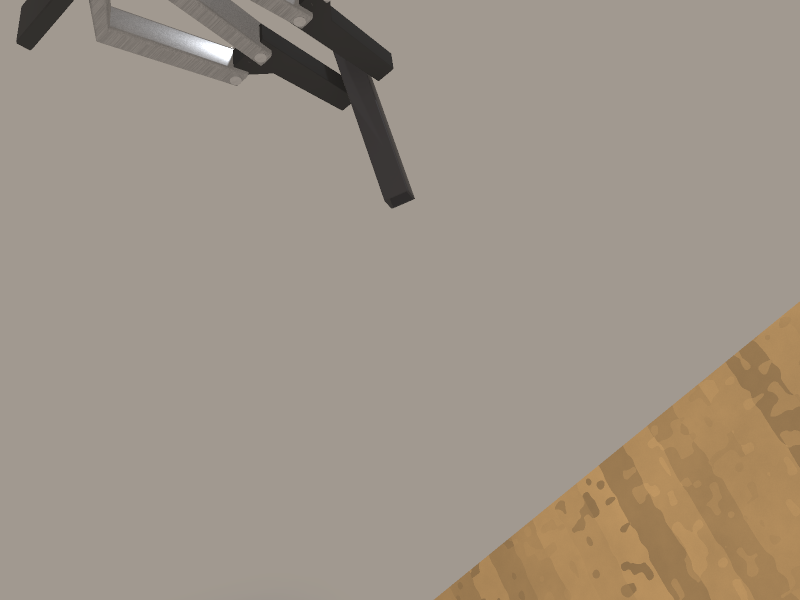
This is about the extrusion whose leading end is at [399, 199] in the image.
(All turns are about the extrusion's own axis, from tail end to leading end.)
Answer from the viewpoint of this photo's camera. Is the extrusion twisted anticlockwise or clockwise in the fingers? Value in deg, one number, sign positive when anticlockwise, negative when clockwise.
-24
